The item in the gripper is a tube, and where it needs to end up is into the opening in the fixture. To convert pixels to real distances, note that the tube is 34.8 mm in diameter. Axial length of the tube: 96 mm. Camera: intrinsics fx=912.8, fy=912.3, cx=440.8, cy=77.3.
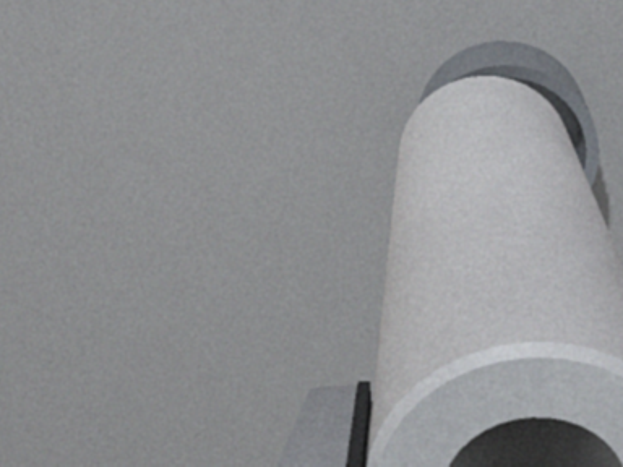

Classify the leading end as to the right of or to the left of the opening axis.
Left
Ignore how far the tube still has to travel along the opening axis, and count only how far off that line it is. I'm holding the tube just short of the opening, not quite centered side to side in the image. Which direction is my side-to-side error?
Leftward.
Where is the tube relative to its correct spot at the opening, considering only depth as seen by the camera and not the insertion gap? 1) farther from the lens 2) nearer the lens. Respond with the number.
2
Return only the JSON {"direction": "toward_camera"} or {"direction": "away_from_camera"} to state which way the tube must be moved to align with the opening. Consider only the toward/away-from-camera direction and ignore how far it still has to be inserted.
{"direction": "away_from_camera"}
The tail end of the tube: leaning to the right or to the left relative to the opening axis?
Right
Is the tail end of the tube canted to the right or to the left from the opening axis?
Right
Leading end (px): (484, 158)
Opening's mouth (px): (505, 155)
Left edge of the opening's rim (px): (424, 161)
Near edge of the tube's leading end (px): (477, 76)
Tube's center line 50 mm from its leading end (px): (502, 278)
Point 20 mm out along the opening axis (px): (509, 191)
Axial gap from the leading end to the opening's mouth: 13.6 mm
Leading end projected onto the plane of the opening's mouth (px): (483, 135)
